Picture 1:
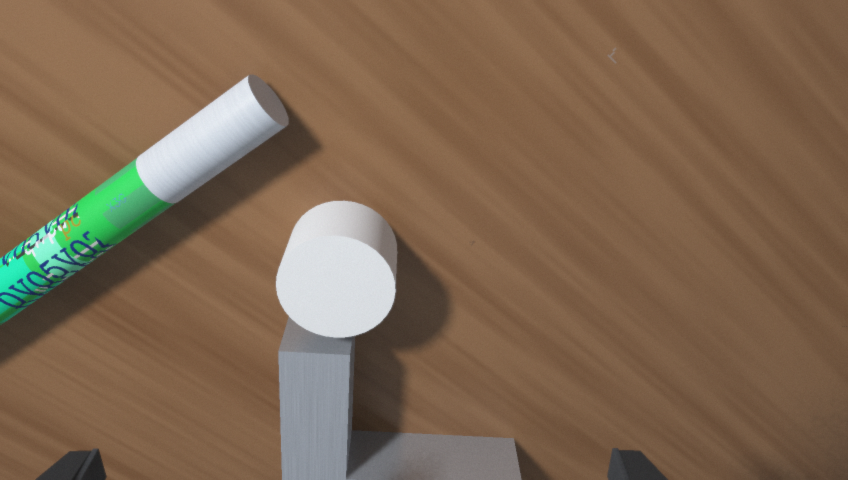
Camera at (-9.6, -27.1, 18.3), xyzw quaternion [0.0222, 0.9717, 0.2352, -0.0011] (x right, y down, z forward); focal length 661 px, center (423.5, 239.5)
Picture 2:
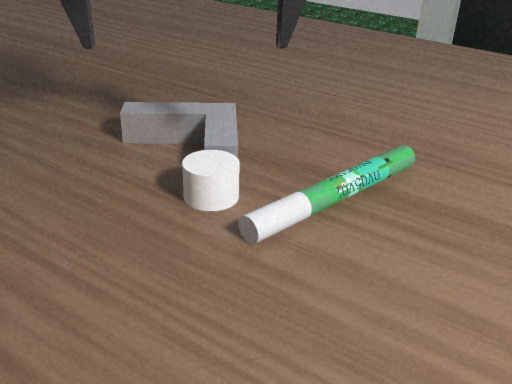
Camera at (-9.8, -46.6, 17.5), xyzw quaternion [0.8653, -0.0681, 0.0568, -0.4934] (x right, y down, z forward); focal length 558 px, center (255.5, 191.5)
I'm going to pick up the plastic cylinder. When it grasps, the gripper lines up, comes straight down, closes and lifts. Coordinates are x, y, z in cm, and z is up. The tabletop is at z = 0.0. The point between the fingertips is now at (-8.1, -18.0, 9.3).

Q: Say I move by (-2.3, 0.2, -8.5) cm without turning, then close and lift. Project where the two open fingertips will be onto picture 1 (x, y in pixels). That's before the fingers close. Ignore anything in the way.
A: (299, 249) and (609, 250)

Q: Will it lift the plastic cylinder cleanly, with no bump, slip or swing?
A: No.

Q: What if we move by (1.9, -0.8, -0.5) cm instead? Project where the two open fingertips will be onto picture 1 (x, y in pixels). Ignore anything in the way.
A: (1, 415) and (506, 415)
